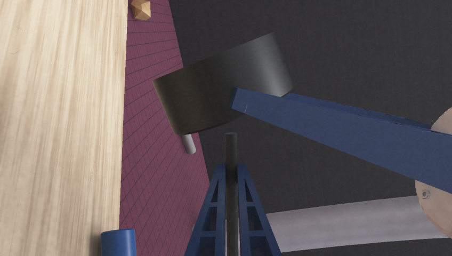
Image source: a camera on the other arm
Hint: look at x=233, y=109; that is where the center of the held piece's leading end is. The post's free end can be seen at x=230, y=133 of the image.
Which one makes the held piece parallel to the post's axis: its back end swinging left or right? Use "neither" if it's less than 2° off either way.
Right
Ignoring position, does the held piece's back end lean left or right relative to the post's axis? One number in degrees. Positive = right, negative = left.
-20
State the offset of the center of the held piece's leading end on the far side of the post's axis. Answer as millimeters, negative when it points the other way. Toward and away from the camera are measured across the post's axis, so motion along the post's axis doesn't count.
0.4
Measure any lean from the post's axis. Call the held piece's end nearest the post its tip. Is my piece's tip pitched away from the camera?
Yes.
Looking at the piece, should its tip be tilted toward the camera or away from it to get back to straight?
toward
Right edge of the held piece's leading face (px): x=293, y=86
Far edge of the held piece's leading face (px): x=232, y=102
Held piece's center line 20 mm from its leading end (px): x=214, y=60
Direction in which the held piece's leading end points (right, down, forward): [0.36, 0.91, 0.18]
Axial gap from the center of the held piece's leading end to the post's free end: 9.0 mm
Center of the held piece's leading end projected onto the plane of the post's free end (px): x=233, y=133
